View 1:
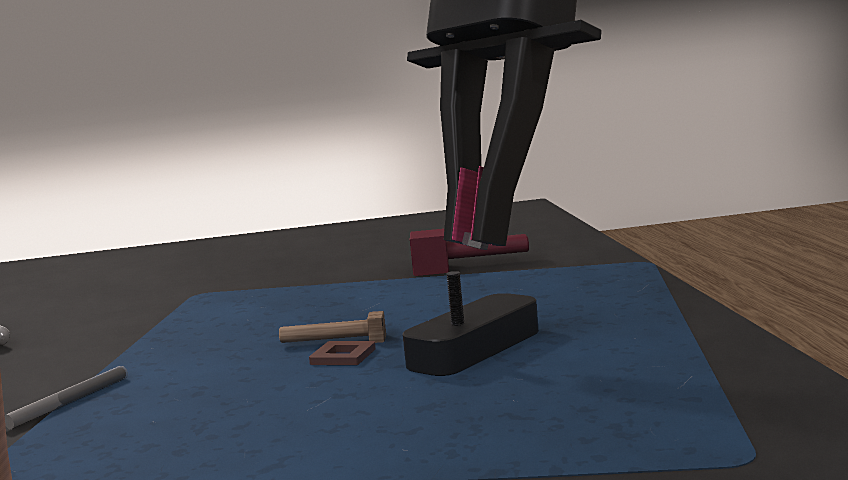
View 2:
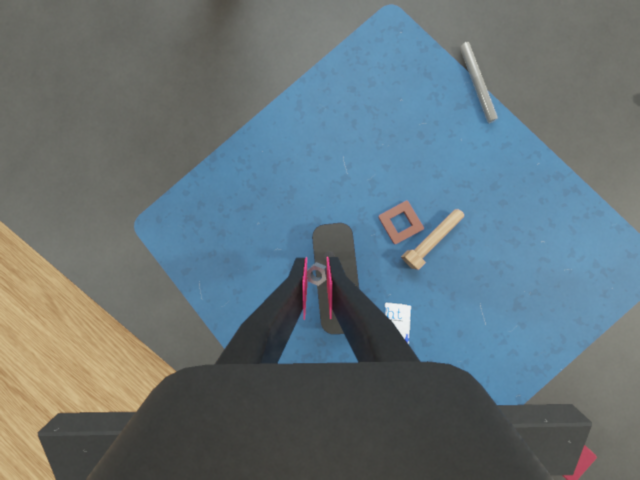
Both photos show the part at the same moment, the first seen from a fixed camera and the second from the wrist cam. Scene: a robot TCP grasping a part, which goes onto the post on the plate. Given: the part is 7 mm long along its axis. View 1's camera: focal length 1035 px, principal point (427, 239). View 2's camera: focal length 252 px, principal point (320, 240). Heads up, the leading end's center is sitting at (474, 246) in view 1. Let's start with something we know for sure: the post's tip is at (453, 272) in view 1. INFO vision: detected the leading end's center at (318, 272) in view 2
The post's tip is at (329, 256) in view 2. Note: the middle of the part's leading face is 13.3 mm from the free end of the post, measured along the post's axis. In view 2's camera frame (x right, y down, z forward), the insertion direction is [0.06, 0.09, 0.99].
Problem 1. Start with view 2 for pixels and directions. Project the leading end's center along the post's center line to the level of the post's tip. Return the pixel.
(319, 271)
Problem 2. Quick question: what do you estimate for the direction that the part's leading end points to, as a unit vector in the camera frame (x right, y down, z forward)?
[0.21, -0.24, 0.95]
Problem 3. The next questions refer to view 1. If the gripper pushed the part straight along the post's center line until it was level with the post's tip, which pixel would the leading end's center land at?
(476, 269)
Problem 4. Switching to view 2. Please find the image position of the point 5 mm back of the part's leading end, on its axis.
(316, 274)
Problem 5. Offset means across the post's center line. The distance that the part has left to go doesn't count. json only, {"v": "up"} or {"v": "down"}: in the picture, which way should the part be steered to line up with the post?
{"v": "up"}
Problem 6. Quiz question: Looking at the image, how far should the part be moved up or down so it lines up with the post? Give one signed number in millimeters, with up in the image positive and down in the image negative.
+11 mm
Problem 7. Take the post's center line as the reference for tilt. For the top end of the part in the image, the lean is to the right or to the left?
left
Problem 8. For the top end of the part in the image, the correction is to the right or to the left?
right
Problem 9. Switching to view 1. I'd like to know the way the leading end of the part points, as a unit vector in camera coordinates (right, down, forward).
[-0.25, 0.97, 0.08]
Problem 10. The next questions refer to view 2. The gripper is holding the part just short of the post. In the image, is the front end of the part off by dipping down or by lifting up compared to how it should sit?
up
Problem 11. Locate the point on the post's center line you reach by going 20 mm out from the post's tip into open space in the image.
(328, 255)
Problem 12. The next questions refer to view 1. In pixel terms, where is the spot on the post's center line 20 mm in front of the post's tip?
(449, 238)
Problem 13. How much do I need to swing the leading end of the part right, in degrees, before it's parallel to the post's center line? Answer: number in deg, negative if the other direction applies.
20
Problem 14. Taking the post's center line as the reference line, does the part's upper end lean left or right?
right
